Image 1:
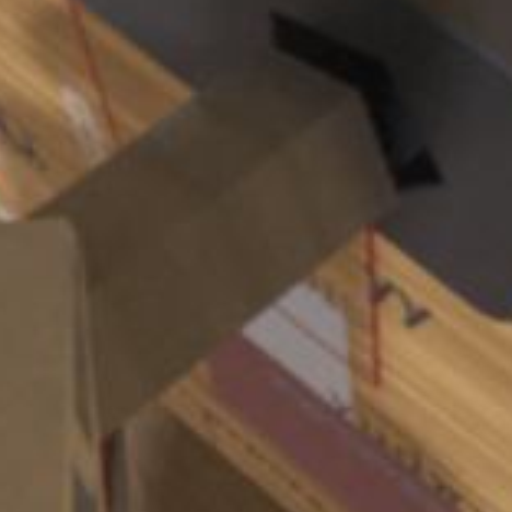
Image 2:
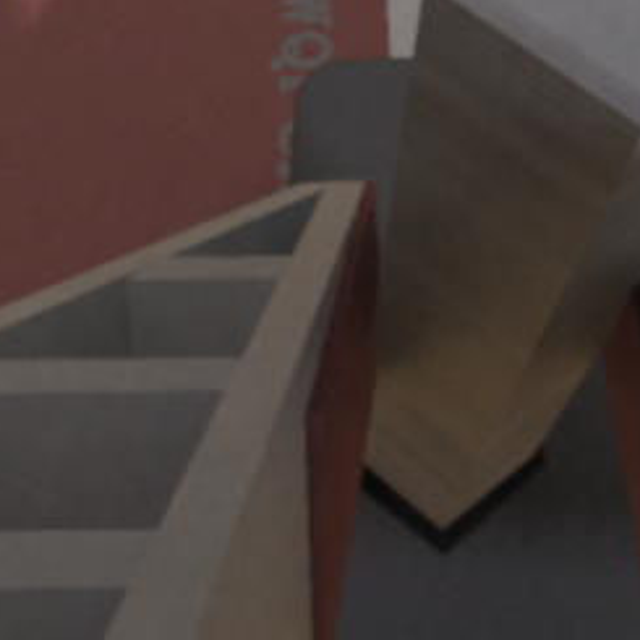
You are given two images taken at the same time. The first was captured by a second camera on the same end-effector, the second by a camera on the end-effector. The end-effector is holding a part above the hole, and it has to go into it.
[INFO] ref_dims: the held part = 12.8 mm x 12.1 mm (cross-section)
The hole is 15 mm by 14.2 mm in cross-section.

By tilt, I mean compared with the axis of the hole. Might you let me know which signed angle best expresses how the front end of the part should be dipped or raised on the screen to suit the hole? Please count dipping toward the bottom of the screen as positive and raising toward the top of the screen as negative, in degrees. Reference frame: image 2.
-3°
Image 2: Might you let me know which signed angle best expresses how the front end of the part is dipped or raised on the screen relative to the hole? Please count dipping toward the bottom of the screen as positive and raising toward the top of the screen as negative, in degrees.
+3°
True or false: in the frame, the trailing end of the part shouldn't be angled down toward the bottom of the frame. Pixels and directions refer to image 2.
False
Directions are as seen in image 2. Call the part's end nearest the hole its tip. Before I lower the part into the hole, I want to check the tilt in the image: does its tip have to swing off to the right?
Yes
